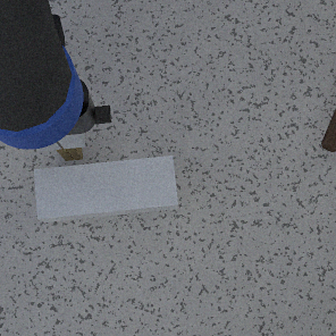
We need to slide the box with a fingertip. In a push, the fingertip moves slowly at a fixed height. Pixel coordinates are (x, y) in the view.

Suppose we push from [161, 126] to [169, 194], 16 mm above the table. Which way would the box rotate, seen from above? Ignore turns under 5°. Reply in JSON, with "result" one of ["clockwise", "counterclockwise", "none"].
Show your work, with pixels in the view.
In the view, it goes mostly down.
The center of mass is at [107, 189].
The push's line passes right of the center of mass.
Pushing down, right of the center of mass, turns it clockwise.
Answer: {"result": "clockwise"}
